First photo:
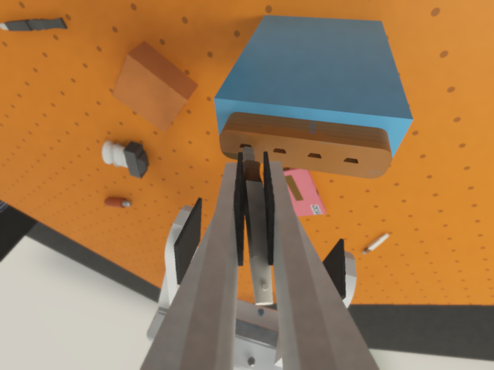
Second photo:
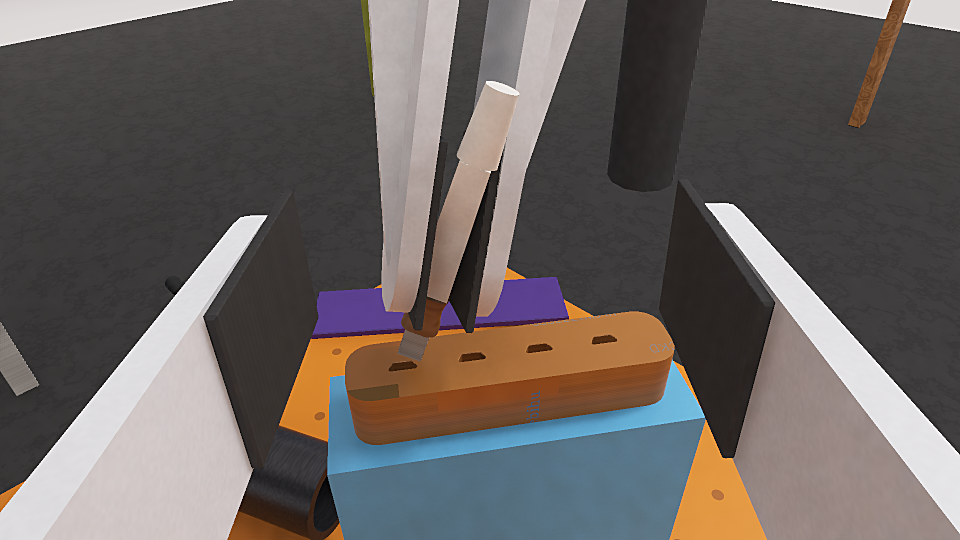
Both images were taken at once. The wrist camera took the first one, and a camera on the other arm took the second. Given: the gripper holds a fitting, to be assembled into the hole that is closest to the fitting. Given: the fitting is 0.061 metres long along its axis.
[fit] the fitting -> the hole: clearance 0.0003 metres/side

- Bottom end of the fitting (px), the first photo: (248, 148)
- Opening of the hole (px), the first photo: (245, 146)
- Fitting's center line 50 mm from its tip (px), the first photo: (260, 266)
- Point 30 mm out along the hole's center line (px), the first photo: (225, 200)
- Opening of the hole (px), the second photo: (402, 365)
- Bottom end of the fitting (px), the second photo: (409, 355)
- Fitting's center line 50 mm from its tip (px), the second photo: (481, 149)
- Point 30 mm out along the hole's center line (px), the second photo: (388, 246)
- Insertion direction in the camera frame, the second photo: [0.01, 0.80, 0.59]
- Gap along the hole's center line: 1.9 mm
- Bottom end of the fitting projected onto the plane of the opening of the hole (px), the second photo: (410, 361)
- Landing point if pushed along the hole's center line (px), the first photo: (249, 145)

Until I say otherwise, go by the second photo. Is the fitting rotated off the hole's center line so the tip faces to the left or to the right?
Left

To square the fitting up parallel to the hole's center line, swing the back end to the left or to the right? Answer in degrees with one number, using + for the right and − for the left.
-17

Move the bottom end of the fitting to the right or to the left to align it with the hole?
Left

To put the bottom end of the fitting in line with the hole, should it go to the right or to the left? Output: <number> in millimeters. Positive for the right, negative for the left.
-1.7

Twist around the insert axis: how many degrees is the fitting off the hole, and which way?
20°, clockwise

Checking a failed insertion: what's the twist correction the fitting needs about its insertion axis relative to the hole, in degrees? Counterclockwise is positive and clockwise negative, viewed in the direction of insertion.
20°

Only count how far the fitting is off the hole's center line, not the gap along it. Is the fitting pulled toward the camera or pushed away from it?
pushed

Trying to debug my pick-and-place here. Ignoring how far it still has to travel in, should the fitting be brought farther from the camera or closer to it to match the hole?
Closer

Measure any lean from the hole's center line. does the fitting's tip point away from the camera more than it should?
yes

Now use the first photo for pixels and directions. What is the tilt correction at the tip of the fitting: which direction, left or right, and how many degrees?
Right, 18°

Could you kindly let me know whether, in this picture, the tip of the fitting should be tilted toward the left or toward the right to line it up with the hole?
The tip should be tilted toward the right.

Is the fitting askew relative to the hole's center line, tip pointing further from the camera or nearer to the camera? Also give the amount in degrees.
Nearer, 1°
